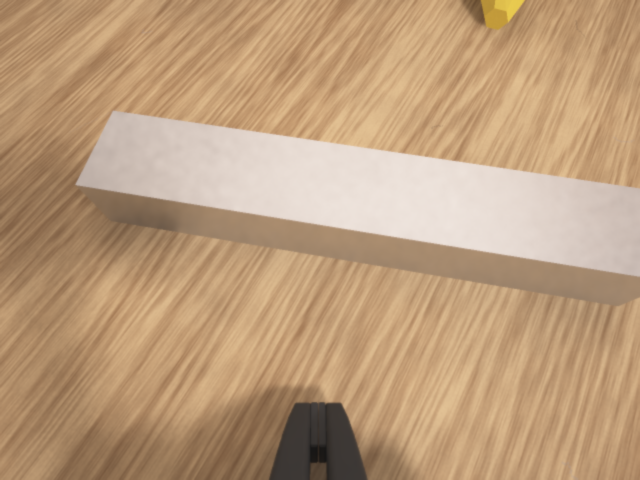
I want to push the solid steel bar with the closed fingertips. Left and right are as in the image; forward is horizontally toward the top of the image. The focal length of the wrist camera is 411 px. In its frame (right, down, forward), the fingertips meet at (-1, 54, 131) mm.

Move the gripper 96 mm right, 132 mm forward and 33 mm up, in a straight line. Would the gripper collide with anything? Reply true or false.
true
